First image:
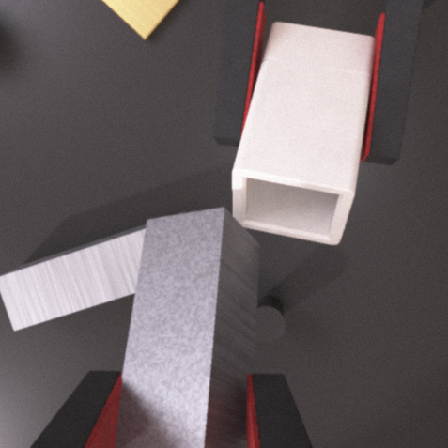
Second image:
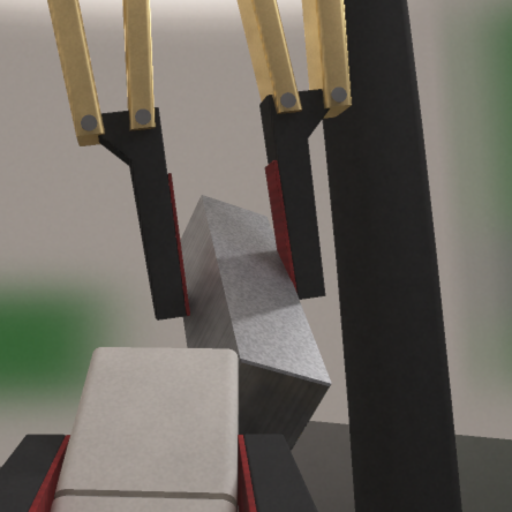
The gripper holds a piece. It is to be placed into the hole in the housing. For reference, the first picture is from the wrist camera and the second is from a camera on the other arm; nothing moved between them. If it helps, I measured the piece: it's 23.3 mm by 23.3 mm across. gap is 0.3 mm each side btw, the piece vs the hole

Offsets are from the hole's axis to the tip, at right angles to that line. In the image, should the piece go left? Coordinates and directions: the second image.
Yes

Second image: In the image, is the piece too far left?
No

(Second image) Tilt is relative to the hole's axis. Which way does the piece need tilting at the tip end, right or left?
Left

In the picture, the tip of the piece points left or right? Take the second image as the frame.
right

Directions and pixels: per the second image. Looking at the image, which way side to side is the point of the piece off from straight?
Right

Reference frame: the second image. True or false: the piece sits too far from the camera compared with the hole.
True
